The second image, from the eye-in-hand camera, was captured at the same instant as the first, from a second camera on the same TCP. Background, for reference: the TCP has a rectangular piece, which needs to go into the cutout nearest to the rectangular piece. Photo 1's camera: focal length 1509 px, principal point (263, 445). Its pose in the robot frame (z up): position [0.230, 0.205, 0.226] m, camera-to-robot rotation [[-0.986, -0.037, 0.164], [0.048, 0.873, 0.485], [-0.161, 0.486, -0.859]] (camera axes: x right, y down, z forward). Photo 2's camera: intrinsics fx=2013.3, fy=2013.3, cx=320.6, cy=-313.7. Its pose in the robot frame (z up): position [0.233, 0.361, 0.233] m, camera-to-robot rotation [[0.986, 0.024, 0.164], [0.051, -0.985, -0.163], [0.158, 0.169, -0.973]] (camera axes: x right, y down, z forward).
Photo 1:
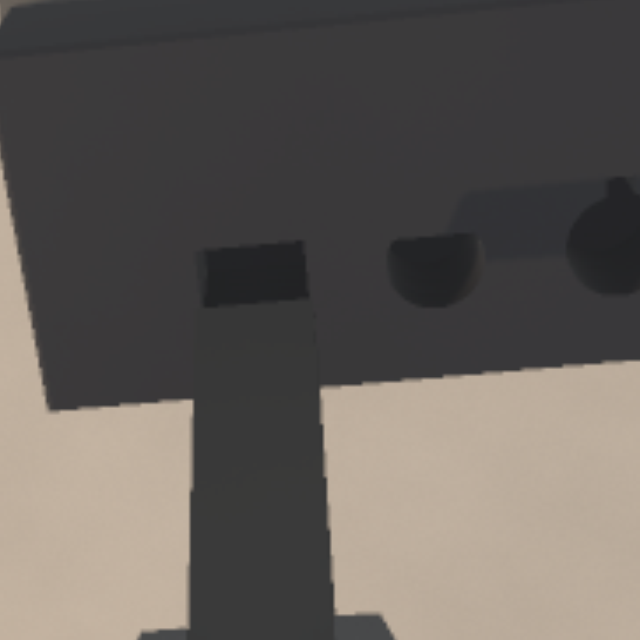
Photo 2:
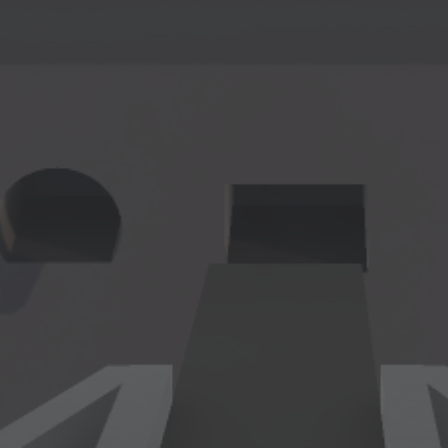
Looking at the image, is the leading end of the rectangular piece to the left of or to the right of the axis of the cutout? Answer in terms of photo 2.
Left
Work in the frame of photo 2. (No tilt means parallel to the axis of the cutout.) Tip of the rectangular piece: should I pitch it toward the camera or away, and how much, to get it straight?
Toward, 15.4°
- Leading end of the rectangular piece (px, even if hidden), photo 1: (257, 328)
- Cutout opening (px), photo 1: (252, 279)
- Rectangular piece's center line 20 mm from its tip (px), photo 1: (260, 449)
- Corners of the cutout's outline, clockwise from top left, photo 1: (194, 250), (303, 240), (309, 307), (202, 317)
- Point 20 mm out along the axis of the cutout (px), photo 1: (250, 347)
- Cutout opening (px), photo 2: (296, 228)
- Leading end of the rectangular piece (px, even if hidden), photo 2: (285, 312)
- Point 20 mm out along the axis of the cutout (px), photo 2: (293, 330)
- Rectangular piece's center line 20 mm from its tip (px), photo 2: (282, 367)
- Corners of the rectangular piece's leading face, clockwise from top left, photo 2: (219, 271), (351, 271), (351, 352), (219, 352)
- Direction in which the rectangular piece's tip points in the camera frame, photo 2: [0.00, 0.10, 1.00]
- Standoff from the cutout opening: 15.9 mm
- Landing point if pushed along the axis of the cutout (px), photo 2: (288, 232)
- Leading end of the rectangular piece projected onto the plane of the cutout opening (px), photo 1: (258, 275)
